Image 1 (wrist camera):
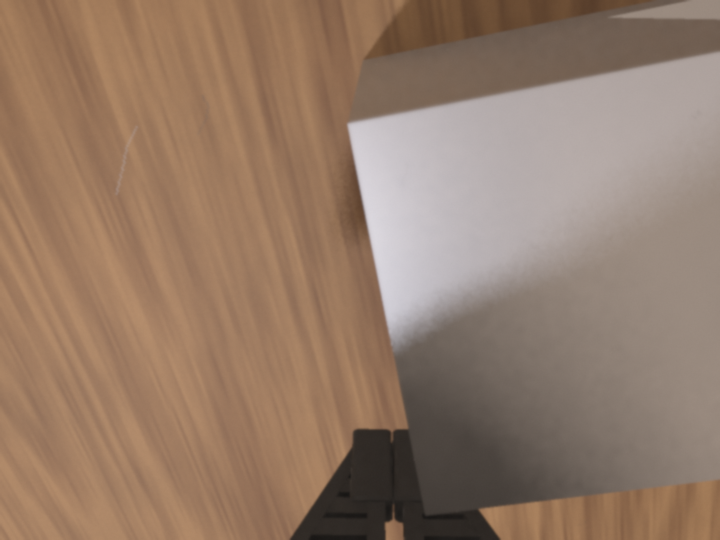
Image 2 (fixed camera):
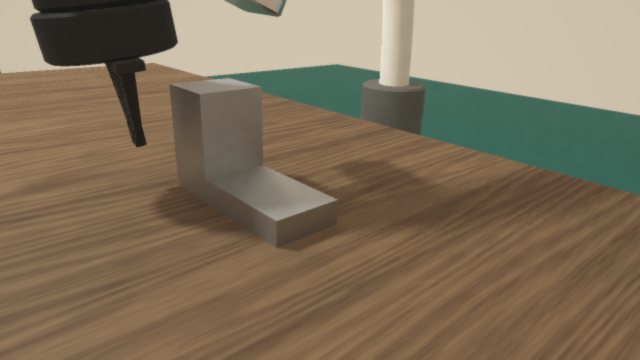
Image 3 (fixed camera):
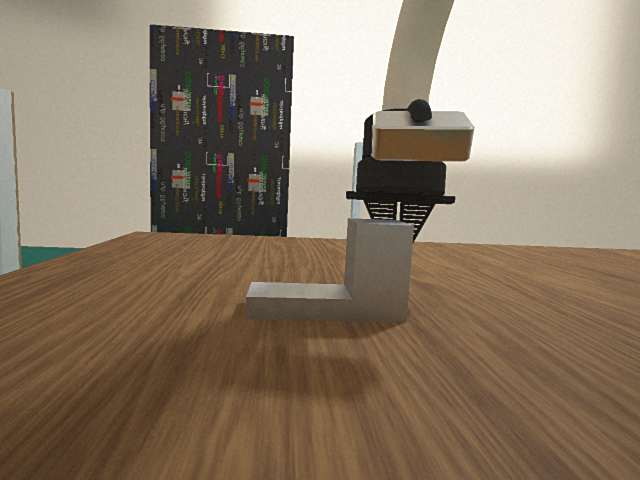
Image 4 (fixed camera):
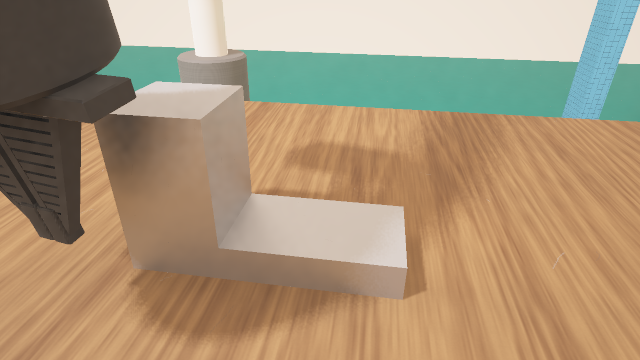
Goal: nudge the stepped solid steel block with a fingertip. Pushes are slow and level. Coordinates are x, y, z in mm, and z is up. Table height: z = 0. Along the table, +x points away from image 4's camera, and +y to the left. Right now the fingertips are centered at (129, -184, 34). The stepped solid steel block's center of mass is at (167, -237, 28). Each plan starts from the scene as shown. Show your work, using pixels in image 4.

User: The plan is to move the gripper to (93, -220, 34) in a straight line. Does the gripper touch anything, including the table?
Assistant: Path of the gripper's tip: (62, 234) to (115, 310)
Height above the table: 34 mm to 34 mm
Nothing is in the way.
Answer: No

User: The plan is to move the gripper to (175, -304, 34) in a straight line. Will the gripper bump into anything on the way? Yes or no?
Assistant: Path of the gripper's tip: (62, 234) to (373, 179)
Height above the table: 34 mm to 34 mm
After 36 mm, a finger hits the stepped solid steel block at (156, 206).
Answer: Yes
